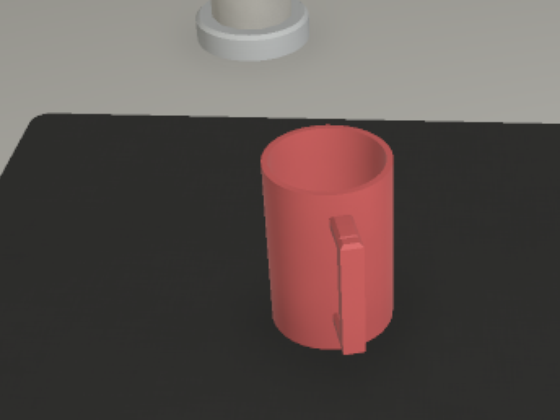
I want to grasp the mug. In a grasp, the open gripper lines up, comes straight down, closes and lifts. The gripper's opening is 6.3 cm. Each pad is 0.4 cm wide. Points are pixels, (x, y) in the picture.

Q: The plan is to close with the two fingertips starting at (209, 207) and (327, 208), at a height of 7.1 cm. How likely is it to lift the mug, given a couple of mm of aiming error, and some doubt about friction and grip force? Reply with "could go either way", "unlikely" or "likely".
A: likely
